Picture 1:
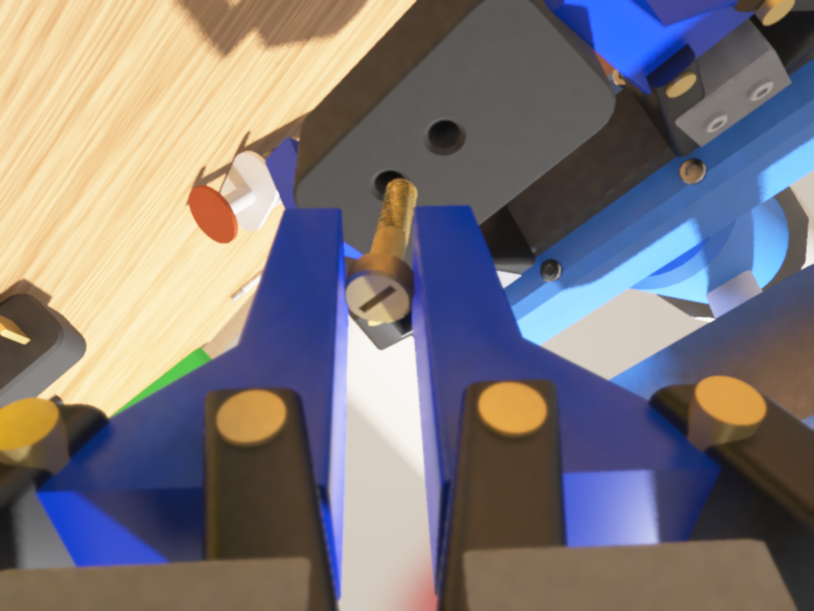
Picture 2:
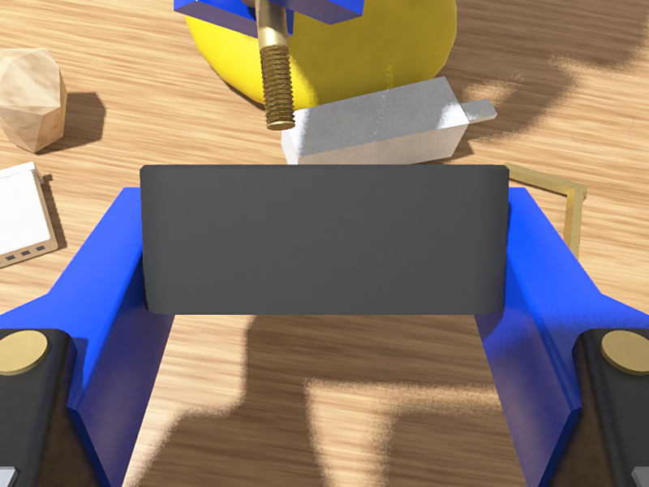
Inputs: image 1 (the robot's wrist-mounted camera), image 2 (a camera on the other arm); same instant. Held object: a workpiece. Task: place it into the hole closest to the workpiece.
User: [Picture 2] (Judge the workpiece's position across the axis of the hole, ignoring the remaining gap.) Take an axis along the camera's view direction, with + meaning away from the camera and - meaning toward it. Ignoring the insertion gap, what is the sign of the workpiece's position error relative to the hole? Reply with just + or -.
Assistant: +
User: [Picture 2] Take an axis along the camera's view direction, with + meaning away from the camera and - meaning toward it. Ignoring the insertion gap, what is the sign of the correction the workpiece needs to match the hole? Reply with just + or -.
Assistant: -
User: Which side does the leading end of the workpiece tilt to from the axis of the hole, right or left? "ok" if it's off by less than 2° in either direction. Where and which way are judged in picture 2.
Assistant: right
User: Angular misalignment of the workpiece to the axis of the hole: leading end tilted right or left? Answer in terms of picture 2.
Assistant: right
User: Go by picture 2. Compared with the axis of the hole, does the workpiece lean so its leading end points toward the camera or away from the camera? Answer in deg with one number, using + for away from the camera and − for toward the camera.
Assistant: -8.6
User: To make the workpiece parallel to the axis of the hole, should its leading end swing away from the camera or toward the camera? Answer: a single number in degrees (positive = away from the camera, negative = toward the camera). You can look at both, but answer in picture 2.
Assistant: 8.6
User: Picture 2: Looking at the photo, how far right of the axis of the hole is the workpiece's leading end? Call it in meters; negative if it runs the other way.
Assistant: 0.0030
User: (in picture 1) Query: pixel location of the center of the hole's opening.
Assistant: (390, 185)
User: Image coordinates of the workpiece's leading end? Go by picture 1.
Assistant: (401, 191)
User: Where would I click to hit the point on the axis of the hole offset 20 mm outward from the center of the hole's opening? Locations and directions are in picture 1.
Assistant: (394, 287)
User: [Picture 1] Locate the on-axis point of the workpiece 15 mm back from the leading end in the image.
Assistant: (384, 266)
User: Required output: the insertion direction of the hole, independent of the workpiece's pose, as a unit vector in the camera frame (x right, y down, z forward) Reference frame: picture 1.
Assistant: [-0.04, -0.71, 0.71]
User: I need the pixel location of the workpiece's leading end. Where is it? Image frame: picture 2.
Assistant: (281, 127)
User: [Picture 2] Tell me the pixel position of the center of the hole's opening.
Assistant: (258, 166)
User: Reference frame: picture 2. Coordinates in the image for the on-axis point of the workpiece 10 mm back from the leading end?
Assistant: (274, 51)
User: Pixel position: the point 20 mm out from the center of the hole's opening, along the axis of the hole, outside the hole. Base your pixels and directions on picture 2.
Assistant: (255, 5)
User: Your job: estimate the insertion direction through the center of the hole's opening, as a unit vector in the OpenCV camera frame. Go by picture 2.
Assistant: [0.00, 0.99, 0.12]
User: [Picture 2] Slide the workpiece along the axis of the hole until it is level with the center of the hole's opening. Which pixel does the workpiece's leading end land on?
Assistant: (281, 167)
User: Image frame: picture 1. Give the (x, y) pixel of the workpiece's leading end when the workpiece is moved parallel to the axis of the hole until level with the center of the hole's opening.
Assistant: (400, 168)
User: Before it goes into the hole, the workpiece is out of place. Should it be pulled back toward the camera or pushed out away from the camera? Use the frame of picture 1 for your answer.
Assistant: Pushed out
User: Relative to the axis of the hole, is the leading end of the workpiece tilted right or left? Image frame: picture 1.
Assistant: right
